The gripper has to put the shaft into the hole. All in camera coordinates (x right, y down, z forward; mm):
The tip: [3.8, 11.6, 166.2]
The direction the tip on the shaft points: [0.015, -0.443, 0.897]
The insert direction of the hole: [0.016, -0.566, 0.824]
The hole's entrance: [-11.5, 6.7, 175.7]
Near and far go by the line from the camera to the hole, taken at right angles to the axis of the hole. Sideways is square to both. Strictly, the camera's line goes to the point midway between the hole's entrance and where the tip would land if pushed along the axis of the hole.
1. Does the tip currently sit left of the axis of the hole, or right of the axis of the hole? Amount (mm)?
15.4 mm right
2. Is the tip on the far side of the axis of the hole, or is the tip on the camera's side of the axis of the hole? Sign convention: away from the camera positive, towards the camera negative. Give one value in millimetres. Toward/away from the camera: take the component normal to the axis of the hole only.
-2.2
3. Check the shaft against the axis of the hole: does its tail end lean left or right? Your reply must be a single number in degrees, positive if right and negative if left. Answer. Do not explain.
0
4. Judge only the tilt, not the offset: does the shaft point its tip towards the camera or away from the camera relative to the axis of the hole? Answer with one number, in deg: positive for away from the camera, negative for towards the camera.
8
